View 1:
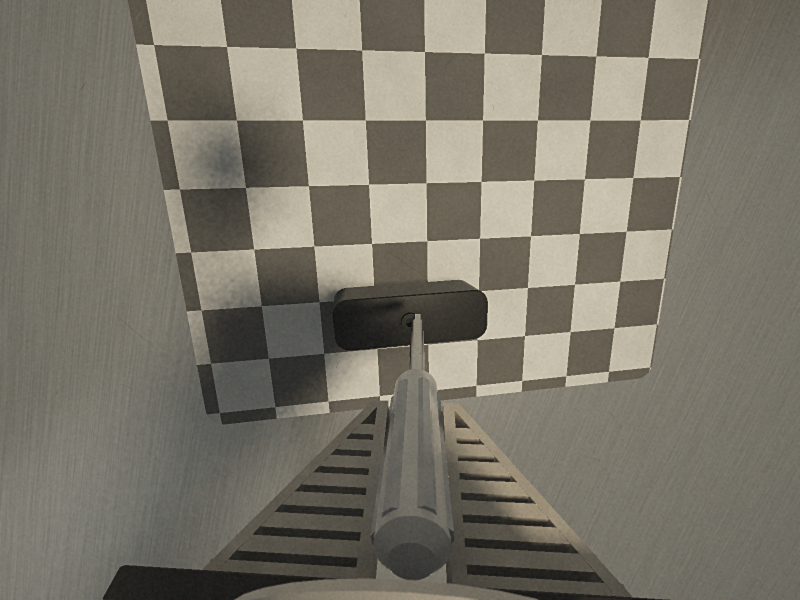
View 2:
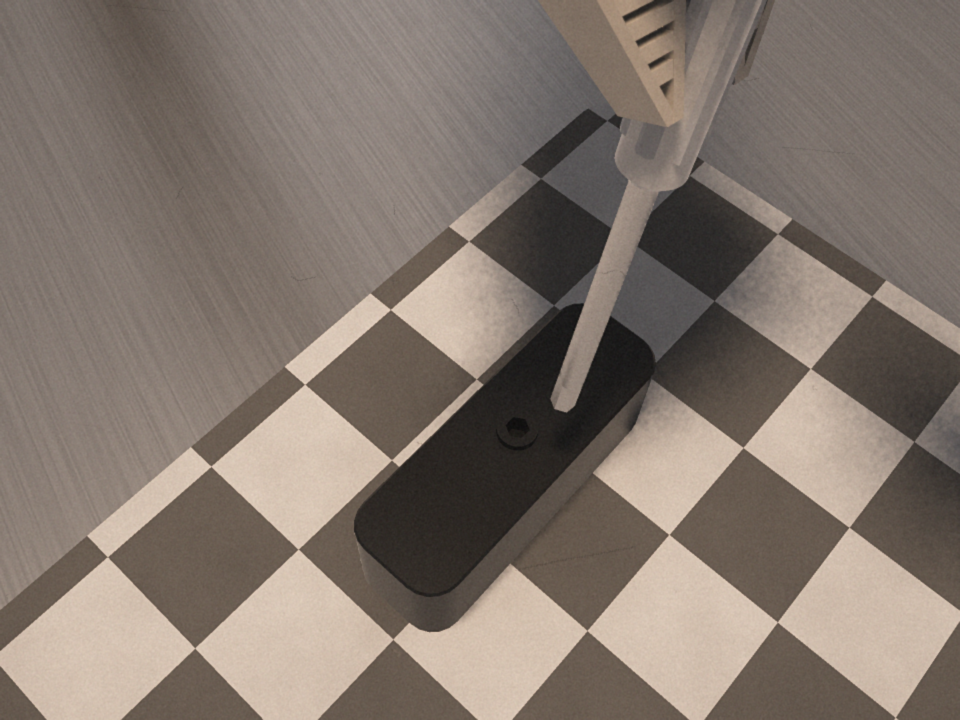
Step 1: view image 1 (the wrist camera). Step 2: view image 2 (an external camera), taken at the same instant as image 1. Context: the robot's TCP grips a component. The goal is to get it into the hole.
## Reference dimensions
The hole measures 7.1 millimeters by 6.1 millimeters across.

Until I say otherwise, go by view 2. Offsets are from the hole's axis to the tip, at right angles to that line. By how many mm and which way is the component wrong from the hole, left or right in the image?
11 mm right

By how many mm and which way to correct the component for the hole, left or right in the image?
11 mm left

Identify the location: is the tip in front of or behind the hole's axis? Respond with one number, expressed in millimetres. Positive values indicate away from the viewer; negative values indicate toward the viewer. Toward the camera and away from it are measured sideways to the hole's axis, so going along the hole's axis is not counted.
-6

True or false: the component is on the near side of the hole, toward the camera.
True

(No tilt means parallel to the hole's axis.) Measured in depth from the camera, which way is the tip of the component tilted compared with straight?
Toward the camera

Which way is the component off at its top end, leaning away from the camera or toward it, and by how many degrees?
Away from the camera, 10°

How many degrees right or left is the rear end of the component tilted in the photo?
6° right.

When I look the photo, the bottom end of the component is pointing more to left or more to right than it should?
left
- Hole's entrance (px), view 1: [410, 322]
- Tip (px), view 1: [417, 318]
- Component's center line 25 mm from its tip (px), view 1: [417, 333]
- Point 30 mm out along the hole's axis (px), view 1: [419, 338]
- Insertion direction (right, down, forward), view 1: [-0.15, -0.25, 0.96]
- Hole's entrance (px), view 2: [517, 427]
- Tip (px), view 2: [562, 403]
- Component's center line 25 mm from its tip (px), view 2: [585, 341]
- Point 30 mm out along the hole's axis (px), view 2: [524, 377]
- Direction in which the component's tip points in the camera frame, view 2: [-0.16, 0.63, 0.76]
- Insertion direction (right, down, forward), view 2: [-0.03, 0.50, 0.86]
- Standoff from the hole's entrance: 30 mm
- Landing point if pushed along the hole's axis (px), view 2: [552, 451]
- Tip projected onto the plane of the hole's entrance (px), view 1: [408, 304]

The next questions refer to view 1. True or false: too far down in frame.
False
